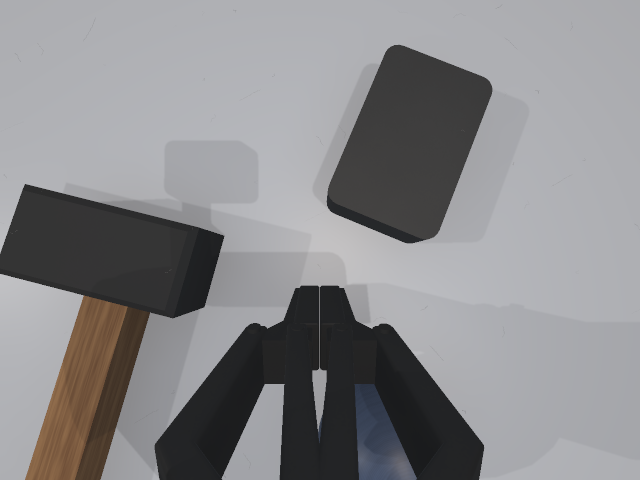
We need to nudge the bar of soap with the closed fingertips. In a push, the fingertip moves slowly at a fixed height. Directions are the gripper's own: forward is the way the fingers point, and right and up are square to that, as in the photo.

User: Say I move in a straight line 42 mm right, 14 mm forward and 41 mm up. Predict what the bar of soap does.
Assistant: It slides, and turns counterclockwise by about 15° (seen from above).

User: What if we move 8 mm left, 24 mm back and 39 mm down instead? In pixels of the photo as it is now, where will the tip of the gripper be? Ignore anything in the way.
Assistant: (301, 409)

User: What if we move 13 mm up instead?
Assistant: (319, 279)

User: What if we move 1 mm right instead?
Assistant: (321, 303)
